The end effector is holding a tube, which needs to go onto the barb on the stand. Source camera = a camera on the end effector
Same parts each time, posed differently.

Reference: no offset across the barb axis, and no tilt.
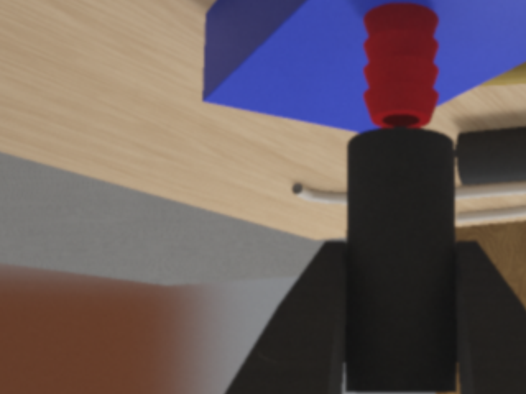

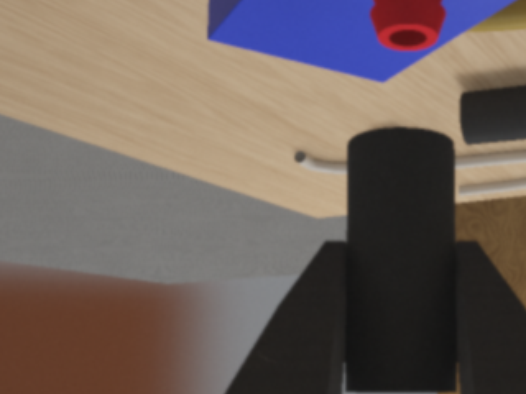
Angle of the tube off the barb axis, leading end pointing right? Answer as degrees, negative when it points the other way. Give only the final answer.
0

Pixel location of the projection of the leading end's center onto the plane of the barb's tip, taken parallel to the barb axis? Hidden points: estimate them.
(401, 43)

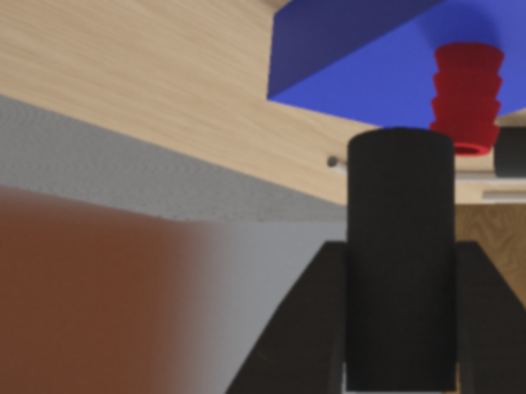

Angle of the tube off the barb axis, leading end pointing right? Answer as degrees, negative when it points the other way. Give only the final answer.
-4

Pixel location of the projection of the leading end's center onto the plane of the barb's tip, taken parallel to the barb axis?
(401, 132)

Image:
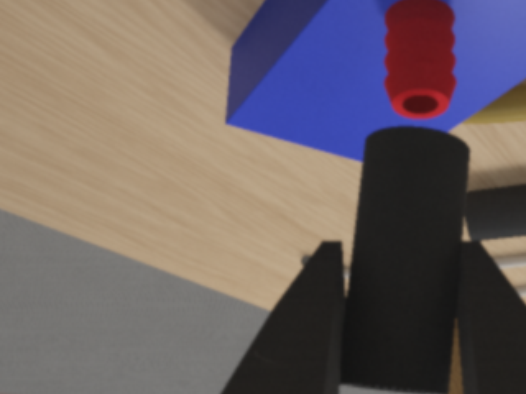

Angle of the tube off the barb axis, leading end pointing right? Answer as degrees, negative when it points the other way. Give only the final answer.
6

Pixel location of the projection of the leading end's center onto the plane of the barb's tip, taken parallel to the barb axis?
(417, 98)

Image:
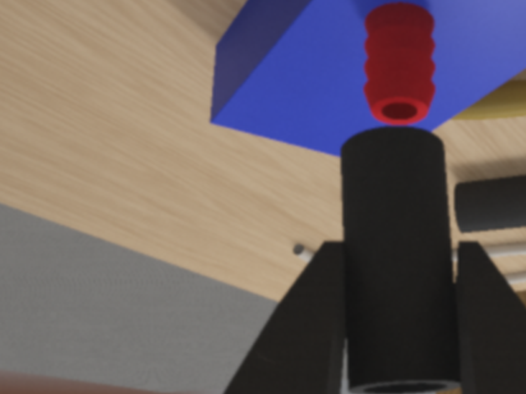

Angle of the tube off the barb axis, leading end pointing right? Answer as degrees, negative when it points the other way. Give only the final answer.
-3

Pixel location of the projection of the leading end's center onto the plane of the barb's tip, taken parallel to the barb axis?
(392, 108)

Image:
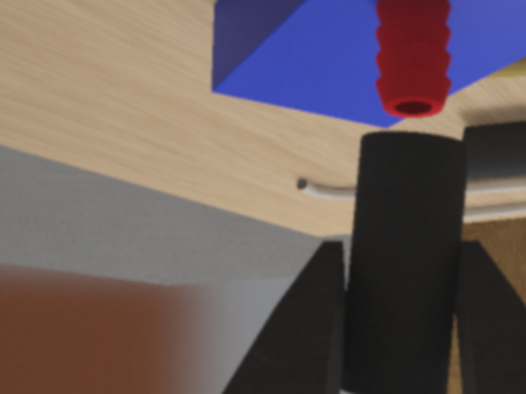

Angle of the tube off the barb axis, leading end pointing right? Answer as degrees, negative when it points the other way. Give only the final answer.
5

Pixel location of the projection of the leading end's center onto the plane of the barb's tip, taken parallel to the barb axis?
(415, 103)

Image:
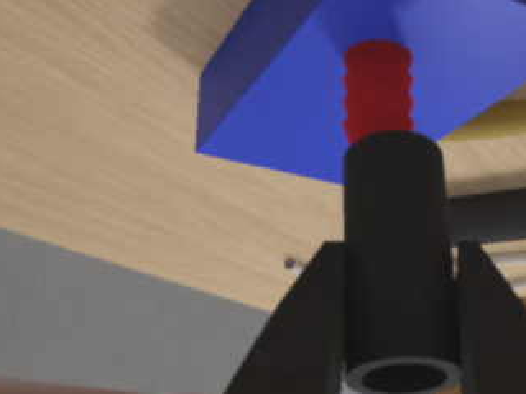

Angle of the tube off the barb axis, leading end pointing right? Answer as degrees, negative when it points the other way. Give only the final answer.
-1

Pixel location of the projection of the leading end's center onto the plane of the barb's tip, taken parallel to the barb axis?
(393, 146)

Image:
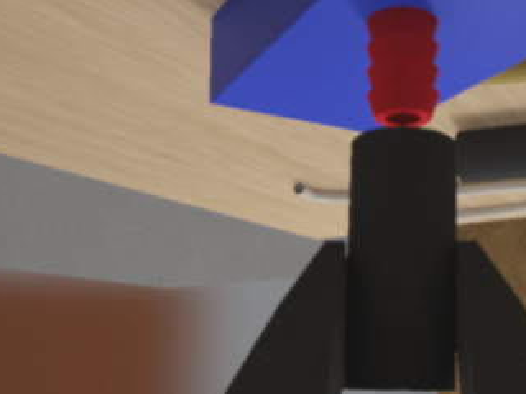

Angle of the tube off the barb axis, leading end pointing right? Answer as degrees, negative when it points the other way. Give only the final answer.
2

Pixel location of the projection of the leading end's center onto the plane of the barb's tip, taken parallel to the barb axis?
(403, 110)
